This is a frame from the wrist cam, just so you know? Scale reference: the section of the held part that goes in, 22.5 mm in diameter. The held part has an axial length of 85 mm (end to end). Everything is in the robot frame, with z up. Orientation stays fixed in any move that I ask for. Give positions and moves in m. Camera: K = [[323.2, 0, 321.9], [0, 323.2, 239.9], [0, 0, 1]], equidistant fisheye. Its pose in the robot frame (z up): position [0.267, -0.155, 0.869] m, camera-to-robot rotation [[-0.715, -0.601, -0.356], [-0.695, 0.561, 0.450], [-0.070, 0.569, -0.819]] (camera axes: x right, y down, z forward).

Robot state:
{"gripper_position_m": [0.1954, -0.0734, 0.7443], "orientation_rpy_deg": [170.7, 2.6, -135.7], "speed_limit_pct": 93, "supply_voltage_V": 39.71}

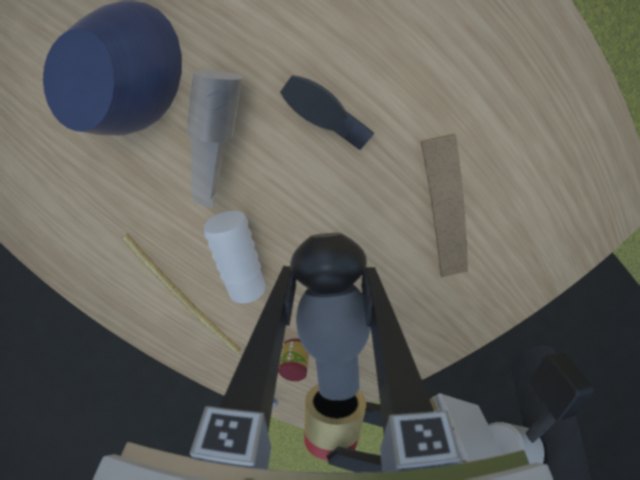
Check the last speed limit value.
93%
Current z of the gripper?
0.7443 m
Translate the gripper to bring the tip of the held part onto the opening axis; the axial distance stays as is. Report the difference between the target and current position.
[0.0014, 0.0004, 0.0022]
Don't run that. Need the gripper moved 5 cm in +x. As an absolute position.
[0.2454, -0.0734, 0.7443]
